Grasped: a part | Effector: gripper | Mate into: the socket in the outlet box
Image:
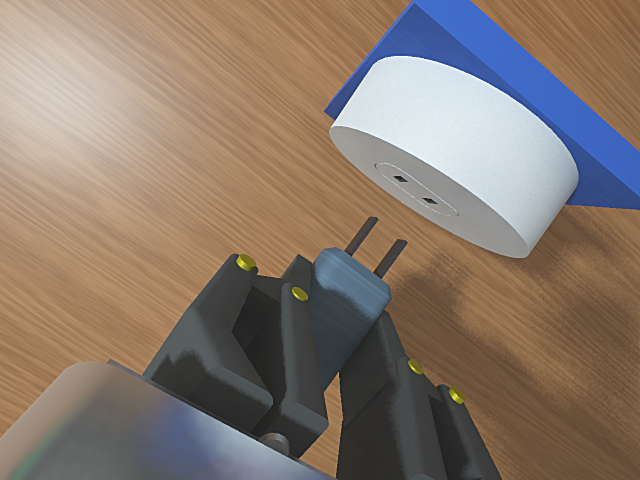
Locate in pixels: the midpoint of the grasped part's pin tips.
(388, 228)

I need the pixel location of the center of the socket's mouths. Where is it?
(415, 190)

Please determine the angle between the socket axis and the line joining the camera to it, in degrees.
79

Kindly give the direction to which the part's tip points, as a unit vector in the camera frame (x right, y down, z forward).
[0.59, -0.80, 0.05]

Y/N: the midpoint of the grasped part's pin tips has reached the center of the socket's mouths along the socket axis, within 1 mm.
No

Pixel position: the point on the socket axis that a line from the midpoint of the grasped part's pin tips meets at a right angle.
(388, 228)

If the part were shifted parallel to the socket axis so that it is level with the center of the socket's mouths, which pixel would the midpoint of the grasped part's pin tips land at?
(415, 190)

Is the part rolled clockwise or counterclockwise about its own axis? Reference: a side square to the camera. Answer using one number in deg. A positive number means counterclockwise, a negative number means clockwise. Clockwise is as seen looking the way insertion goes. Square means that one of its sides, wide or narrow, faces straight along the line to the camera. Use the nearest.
-18

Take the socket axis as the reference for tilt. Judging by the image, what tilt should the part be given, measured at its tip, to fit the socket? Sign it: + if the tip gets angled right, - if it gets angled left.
-2°

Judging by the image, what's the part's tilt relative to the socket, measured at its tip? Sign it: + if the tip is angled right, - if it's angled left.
2°

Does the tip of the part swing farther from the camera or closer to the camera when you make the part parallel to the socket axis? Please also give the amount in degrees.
5° closer

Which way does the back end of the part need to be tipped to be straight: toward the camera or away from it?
The back end needs to be tipped away from the camera.

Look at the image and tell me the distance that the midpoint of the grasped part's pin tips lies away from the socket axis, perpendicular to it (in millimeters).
0

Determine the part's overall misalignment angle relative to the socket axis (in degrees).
5
